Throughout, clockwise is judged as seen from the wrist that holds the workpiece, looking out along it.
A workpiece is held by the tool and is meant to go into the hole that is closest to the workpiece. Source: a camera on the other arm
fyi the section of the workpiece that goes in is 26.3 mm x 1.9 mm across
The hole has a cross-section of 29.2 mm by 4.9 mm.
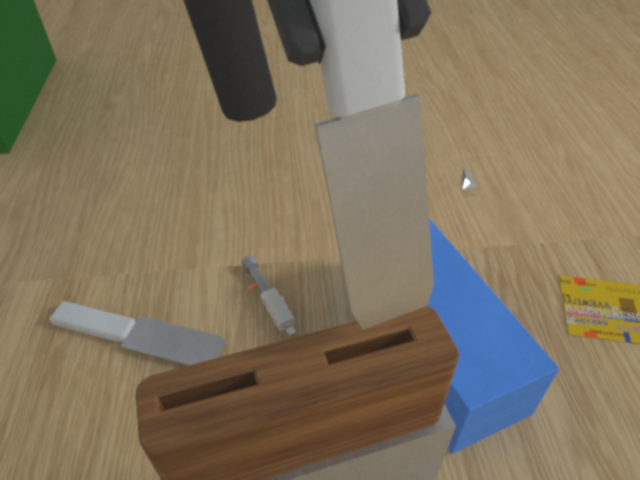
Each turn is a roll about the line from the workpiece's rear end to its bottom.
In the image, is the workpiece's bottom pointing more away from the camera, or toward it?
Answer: away
